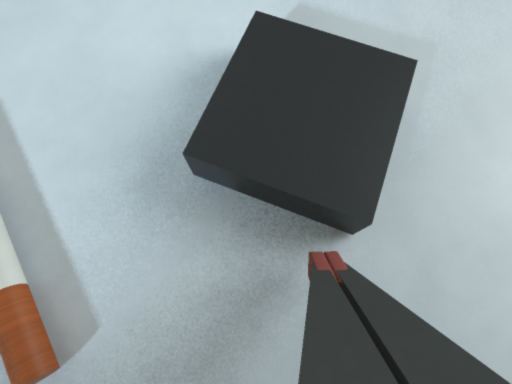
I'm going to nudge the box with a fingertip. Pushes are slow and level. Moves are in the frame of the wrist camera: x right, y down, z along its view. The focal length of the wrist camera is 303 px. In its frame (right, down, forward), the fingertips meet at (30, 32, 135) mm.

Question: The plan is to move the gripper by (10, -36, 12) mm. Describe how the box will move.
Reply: It slides, and turns counterclockwise by about 15° (seen from above).
